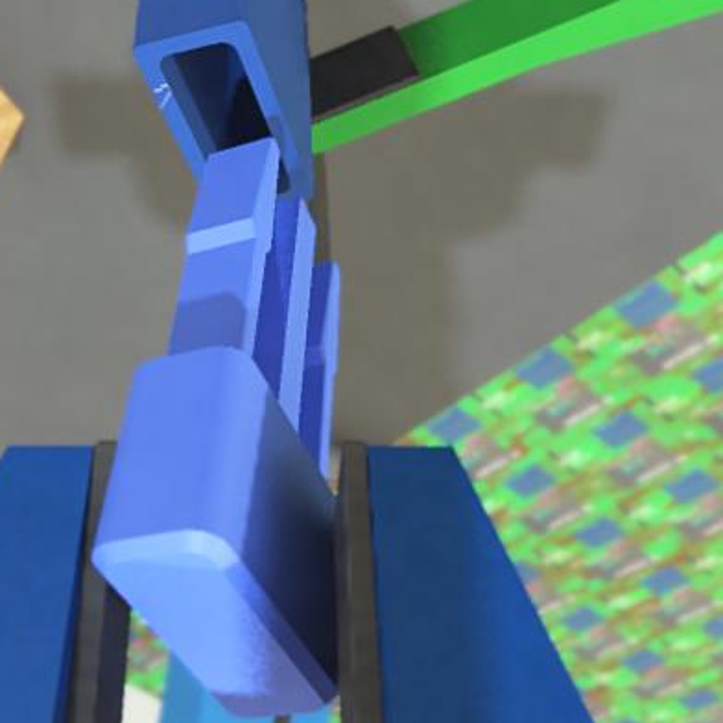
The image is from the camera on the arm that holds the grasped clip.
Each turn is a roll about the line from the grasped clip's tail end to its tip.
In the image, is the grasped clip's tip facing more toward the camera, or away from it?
Away
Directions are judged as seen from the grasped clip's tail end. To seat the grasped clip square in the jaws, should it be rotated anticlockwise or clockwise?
Clockwise
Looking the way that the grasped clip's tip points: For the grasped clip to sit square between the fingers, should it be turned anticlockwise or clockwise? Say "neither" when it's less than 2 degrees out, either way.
Clockwise
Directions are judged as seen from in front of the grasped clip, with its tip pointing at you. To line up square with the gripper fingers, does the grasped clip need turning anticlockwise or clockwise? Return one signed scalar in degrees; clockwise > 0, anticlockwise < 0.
-22.7
